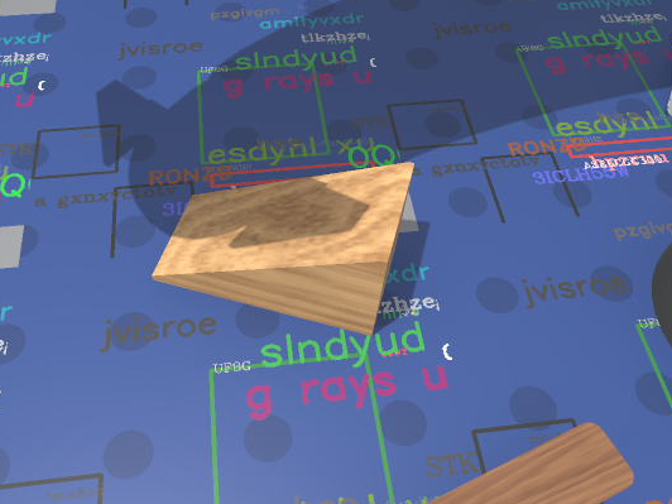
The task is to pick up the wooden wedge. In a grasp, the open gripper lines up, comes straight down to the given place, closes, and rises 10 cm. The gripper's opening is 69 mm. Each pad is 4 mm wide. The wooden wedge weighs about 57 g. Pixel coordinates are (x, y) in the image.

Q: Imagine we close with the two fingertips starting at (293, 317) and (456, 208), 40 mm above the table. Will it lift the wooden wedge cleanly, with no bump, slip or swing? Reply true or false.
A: false
